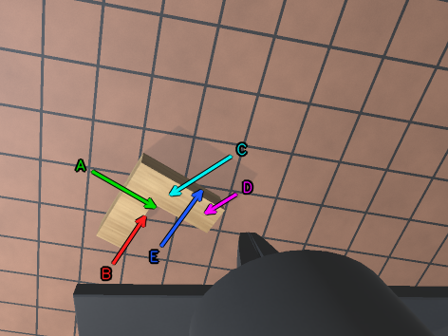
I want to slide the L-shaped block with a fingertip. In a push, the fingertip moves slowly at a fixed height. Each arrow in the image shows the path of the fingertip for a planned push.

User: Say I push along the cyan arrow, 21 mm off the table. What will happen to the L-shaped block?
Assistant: It slides along with almost no turn.
